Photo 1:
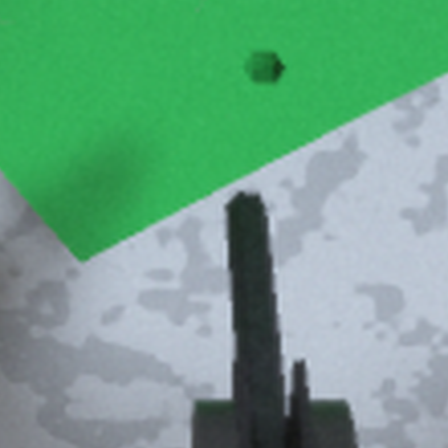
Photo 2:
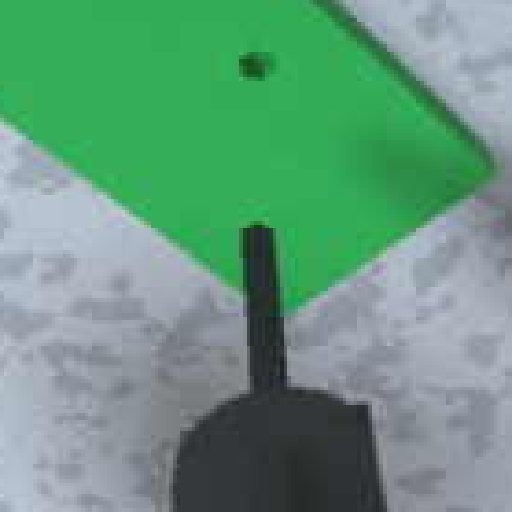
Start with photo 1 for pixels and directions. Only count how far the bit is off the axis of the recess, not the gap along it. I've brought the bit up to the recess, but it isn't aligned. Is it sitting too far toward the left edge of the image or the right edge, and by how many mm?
The left edge, 3 mm

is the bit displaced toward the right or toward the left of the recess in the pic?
toward the left

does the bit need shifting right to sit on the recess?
yes

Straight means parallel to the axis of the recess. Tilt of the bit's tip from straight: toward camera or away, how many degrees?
Toward, 4°

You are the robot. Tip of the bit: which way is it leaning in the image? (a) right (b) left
b

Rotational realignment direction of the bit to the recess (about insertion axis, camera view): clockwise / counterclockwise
counterclockwise

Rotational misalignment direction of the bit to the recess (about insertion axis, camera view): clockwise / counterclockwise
clockwise
